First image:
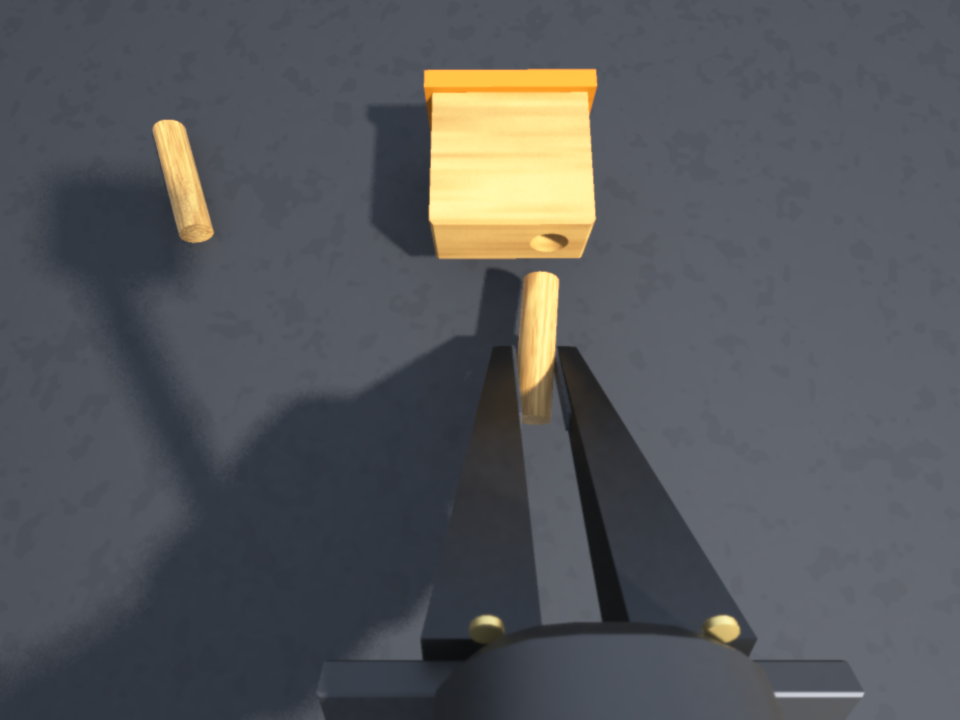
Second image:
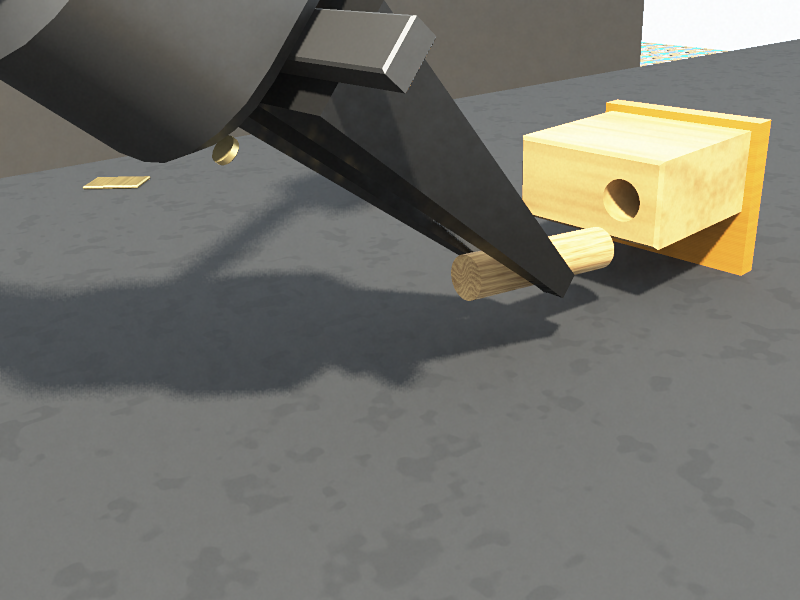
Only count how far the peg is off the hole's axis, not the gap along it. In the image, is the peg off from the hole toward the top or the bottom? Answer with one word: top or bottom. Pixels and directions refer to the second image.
bottom
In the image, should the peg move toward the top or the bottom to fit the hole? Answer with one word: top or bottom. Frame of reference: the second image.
top
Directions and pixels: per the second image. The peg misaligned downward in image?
Yes
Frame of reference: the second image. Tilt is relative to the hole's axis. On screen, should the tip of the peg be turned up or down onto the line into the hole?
up
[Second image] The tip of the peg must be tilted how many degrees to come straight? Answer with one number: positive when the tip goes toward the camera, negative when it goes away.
-2°
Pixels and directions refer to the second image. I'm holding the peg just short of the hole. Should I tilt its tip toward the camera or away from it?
Away from the camera.
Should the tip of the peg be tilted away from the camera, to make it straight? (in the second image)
Yes
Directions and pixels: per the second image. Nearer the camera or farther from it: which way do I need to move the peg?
Nearer the camera.
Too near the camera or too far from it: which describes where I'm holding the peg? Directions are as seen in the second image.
Too far from it.
